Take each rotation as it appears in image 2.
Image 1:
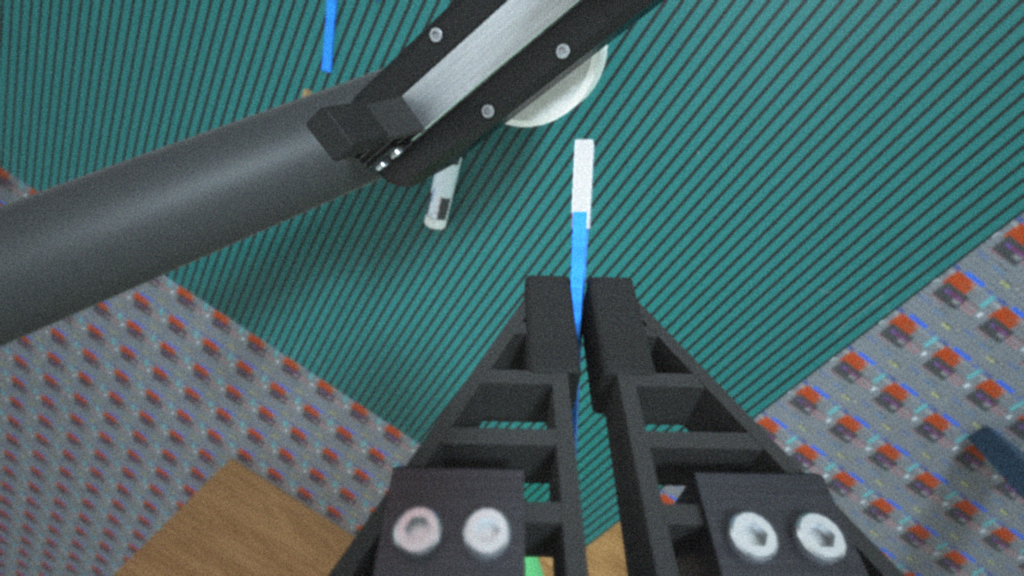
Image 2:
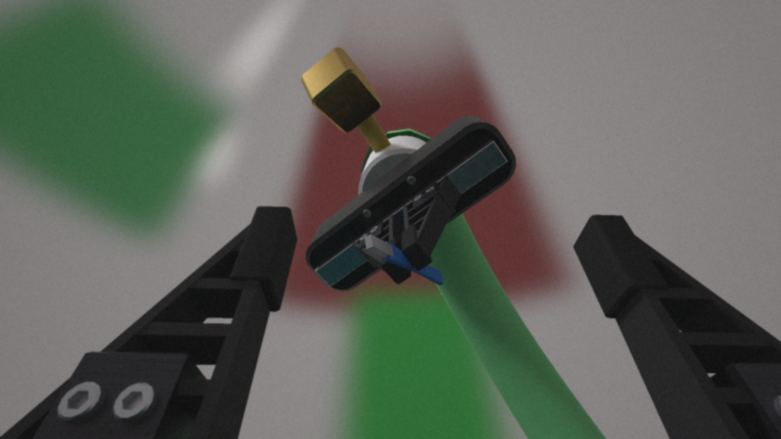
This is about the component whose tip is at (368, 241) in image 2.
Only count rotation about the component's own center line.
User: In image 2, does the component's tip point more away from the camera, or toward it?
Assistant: toward
